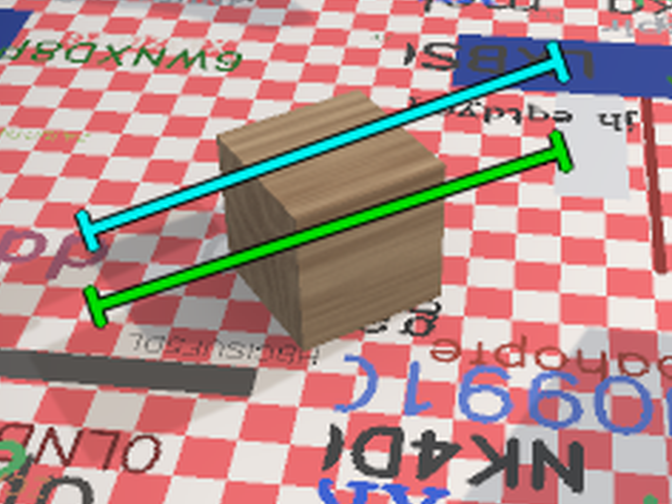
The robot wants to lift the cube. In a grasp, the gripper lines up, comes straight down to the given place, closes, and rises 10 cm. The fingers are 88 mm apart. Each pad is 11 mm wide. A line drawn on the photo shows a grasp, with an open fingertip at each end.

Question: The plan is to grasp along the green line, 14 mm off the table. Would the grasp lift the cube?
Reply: Yes
